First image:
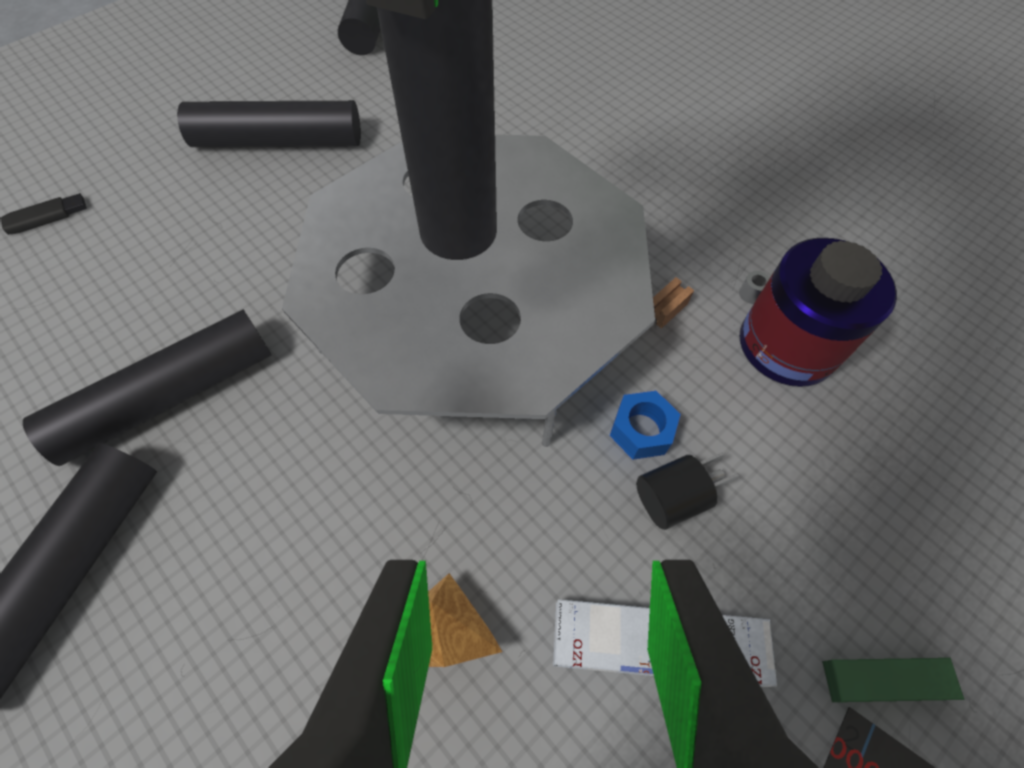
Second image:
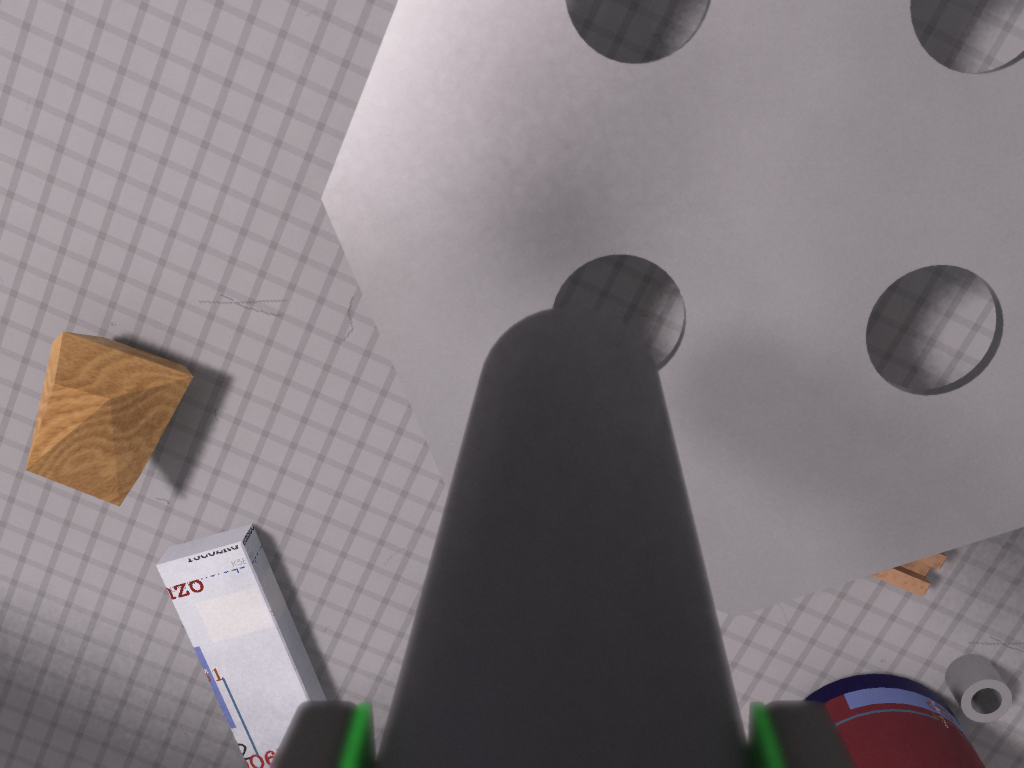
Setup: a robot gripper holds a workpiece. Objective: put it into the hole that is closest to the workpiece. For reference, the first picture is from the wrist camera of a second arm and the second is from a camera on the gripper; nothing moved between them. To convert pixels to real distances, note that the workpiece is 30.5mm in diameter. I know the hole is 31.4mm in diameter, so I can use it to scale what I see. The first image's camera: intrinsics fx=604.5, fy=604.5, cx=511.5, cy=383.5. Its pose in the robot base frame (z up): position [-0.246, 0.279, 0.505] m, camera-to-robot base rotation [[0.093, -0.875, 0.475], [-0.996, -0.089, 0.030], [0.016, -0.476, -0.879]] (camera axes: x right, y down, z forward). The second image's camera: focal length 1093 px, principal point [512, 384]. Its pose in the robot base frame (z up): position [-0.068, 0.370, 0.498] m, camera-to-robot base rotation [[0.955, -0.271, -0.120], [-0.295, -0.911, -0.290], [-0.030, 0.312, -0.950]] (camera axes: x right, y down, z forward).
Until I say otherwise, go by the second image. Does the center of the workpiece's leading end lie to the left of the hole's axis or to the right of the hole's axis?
Left
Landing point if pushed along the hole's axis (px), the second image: [563, 292]
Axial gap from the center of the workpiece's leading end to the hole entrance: 74.5 mm
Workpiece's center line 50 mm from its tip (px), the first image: [447, 122]
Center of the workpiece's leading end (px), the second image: [569, 395]

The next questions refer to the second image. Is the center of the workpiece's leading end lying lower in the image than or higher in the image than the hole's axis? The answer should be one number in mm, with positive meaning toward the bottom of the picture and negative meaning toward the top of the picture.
-6.7

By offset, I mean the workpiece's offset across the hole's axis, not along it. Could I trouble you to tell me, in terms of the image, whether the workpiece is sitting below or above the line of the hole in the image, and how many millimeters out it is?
Above, 6.7 mm
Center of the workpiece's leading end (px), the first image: [458, 229]

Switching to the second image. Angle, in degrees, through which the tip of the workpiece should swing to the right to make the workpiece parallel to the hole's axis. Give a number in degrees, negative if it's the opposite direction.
-1
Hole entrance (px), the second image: [618, 320]
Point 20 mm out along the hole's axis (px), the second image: [624, 344]
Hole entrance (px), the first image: [490, 318]
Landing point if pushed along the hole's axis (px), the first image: [467, 333]
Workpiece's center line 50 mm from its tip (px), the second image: [567, 525]
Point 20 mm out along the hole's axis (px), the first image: [489, 294]

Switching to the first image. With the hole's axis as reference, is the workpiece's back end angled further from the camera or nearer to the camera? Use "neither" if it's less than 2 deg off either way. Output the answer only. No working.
neither
